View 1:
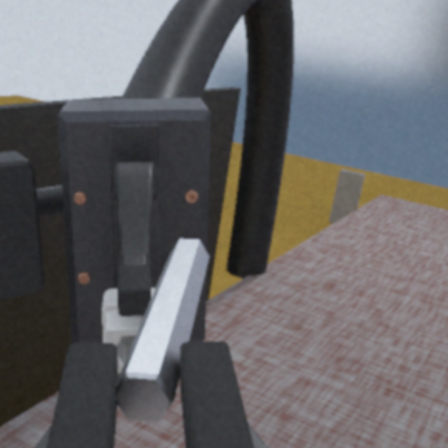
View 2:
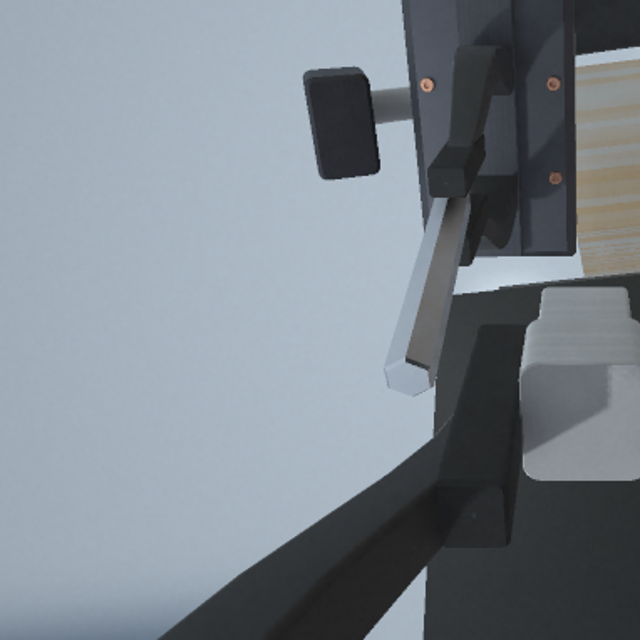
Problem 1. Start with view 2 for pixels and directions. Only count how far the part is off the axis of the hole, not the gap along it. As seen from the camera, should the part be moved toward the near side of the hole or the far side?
near

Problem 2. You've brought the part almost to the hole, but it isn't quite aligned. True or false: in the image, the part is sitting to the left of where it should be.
True

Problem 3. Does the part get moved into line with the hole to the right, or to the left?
right

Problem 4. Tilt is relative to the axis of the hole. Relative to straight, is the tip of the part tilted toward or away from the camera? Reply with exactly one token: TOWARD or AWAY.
AWAY

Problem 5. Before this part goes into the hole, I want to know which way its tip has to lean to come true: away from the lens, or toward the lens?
Toward the lens

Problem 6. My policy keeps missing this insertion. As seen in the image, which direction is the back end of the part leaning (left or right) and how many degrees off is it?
Left, 4 degrees

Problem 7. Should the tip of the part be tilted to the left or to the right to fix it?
The tip should be tilted to the left.

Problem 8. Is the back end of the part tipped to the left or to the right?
left
